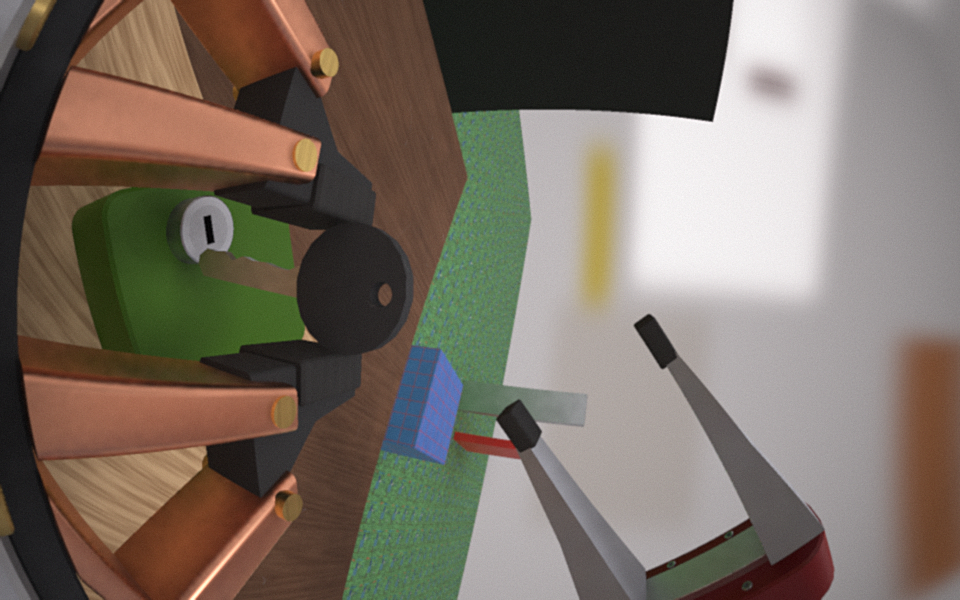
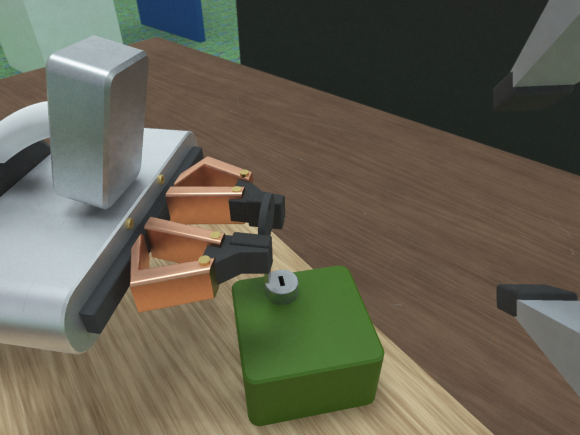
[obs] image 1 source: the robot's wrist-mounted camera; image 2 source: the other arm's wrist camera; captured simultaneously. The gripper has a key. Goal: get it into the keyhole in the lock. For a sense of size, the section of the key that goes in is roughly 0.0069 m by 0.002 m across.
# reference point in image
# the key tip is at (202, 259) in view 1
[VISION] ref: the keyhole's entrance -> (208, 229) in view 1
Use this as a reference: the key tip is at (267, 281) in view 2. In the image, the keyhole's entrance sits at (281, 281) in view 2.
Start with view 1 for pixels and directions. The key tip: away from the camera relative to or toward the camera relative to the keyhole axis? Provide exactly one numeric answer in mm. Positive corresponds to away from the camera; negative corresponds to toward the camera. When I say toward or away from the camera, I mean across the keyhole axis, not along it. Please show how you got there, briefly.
View 1: tip at (202, 259), keyhole at (208, 229)
View 2: tip at (267, 281), keyhole at (281, 281)
Let g be the gap along the axis, d the offset away from view 1's camera, and s the offset downward in view 1
s ≈ 7.3 mm
In view 1 it looks -2.0 mm out along the axis: 0.55 g + 0.83 d - 0.05 s = -2.0
In view 2 it looks -0.2 mm out along the axis: 0.69 g - 0.03 d - 0.72 s = -0.2
Solving: g = 7.0 mm, d = -6.6 mm
So: -6.6
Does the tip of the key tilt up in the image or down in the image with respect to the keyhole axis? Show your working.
Tip at (202, 259)
50 mm back along its center line: (376, 293)
If it were straight, that would be at (374, 265)
The difference has a component of 28.2 px down in the image
At about 6.14 px/mm, that's 28.2 / 6.14 = 4.6 mm
Its rear end leans asin(4.6 / 50) = 5° that way, so its tip points up in the image
So: Up
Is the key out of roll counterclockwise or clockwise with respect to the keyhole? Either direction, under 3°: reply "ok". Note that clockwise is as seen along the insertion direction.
Clockwise
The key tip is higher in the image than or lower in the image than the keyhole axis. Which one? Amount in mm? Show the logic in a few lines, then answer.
Tip at (202, 259), keyhole at (208, 229)
Gap along the axis ≈ 7.1 mm
Pushed straight in, it lands at (188, 259)
Its miss has a component of 29.0 px down in the image
Scale that way ≈ 3.95 px/mm
Offset = 29.0 / 3.95 = 7.3 mm
So: Lower, 7.3 mm
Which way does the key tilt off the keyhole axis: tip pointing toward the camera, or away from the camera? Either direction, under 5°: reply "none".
none
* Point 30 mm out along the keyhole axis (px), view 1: (284, 225)
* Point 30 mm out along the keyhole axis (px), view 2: (280, 238)
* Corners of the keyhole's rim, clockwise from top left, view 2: (277, 276), (282, 275), (285, 285), (280, 286)
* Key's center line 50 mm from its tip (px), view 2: (266, 209)
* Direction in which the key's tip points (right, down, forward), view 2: [-0.02, 0.72, 0.69]
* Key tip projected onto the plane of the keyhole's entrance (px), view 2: (268, 291)
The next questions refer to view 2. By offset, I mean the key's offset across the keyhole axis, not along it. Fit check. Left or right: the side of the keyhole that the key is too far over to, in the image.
Left
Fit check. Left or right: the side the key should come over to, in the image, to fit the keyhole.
Right
